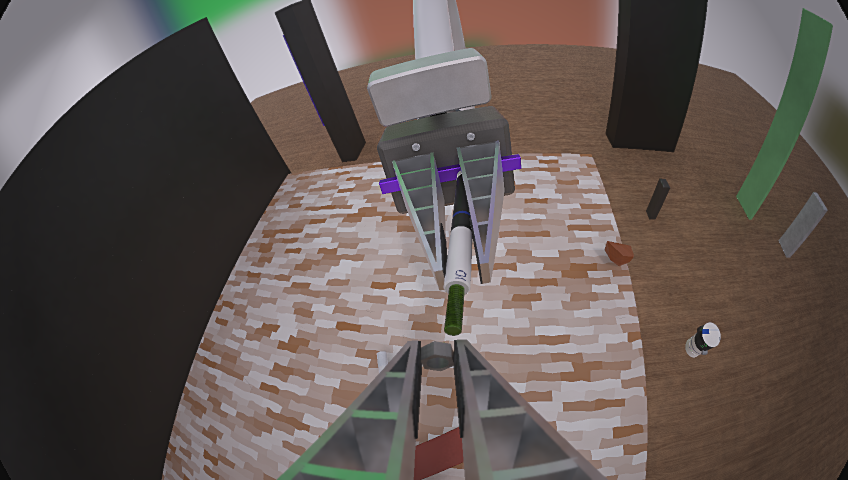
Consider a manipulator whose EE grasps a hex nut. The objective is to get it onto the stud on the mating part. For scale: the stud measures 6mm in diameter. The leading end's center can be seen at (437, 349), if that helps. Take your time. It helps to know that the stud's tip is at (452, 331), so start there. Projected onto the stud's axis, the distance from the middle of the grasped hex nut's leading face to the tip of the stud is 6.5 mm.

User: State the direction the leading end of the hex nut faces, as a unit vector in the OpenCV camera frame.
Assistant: [0.01, -0.60, 0.80]
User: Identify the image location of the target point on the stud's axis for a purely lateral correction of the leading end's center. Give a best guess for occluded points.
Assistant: (450, 348)
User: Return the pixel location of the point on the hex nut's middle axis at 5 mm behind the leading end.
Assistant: (437, 363)
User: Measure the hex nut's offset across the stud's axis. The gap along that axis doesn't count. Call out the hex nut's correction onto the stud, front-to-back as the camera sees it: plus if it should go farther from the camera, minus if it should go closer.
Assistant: -1.9 mm
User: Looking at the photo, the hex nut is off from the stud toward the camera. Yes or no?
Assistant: No
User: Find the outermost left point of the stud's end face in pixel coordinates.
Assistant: (443, 330)
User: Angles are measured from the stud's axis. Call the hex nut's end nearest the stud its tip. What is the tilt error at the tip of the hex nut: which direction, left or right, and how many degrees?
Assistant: Left, 7.6°
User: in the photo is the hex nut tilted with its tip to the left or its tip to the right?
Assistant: left
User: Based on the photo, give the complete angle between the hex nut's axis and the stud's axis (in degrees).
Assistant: 8.2°
